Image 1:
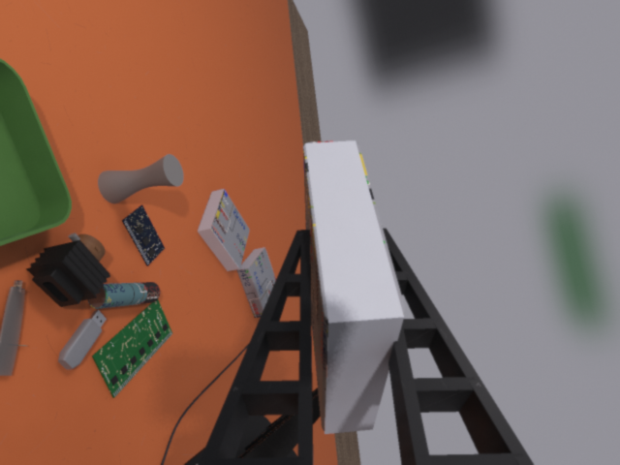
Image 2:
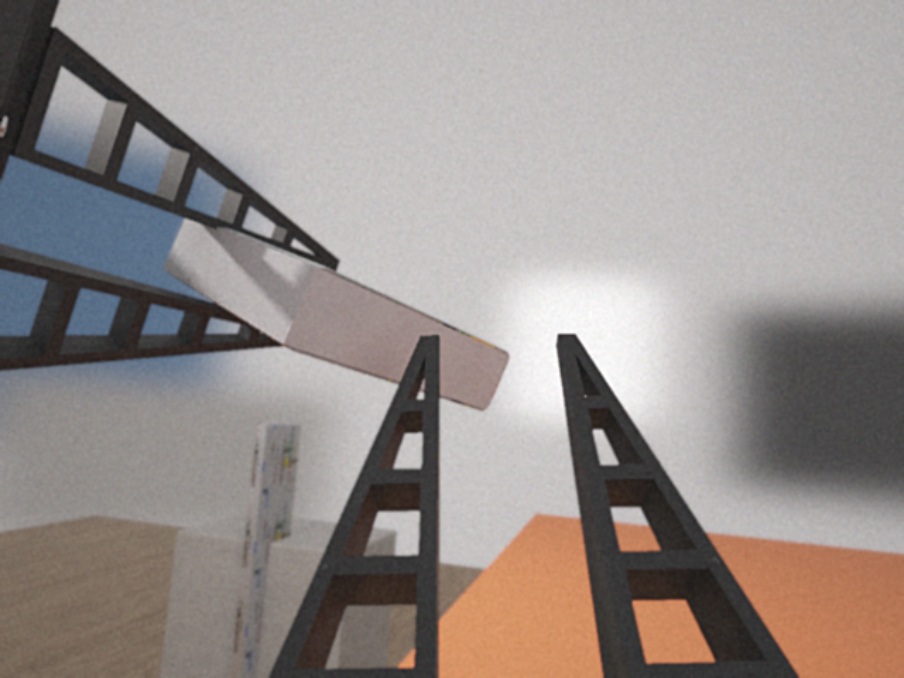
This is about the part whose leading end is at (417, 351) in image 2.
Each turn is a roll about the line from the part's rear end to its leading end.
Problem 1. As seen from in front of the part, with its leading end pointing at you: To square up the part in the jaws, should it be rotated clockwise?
No

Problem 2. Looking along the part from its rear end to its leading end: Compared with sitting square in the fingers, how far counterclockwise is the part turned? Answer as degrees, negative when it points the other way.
+4

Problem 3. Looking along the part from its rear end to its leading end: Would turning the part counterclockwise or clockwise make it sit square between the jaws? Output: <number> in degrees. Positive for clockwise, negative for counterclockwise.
+4

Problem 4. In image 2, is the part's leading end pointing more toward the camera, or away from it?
Toward
